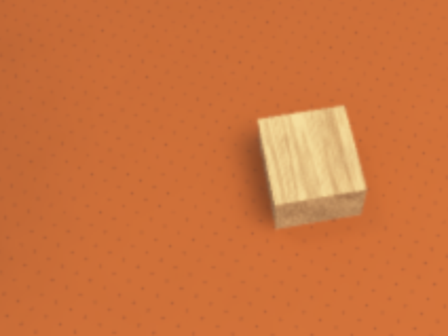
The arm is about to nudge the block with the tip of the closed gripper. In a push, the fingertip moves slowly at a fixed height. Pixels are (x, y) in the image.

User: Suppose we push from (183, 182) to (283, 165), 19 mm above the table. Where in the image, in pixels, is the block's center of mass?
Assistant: (310, 167)

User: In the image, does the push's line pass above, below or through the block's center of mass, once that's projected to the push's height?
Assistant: Through it

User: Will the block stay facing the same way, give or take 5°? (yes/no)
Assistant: yes
